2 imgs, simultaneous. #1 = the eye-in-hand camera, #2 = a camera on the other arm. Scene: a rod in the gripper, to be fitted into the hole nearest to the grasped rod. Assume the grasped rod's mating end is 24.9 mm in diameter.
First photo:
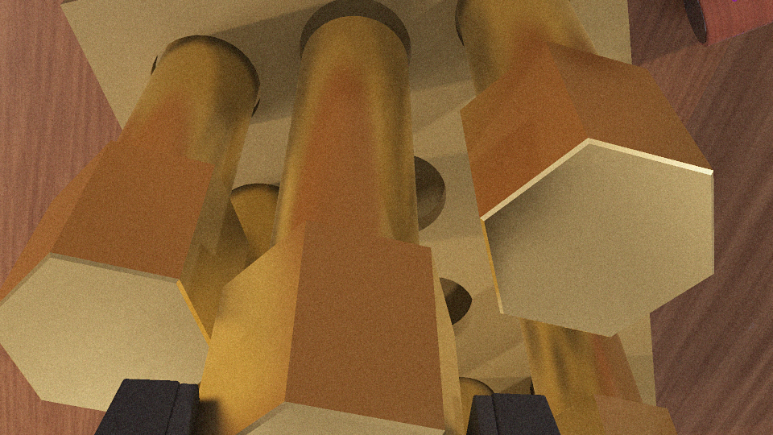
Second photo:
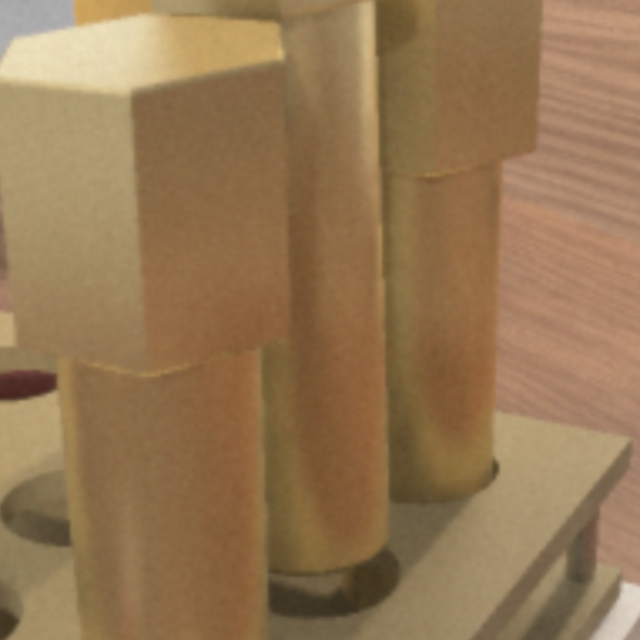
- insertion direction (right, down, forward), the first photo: [-0.01, -0.58, 0.82]
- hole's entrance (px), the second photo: (310, 569)
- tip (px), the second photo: (306, 542)
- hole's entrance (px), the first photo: (355, 51)
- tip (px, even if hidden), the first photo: (355, 62)
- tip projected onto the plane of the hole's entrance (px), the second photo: (306, 568)
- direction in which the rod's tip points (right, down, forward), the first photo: [-0.01, -0.61, 0.79]
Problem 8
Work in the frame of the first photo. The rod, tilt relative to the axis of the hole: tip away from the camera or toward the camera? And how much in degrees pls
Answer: toward, 2 deg
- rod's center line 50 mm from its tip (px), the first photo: (348, 186)
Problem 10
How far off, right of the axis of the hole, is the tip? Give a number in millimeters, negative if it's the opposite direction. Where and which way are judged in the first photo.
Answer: 0
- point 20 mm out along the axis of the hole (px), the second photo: (307, 453)
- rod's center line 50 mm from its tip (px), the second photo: (289, 227)
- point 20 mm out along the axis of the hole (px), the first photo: (353, 89)
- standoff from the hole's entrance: 5 mm
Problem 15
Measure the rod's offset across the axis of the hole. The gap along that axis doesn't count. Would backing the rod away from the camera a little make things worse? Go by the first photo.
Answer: Yes
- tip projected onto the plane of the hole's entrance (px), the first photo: (355, 54)
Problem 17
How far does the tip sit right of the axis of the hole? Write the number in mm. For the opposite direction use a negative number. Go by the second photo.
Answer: -1
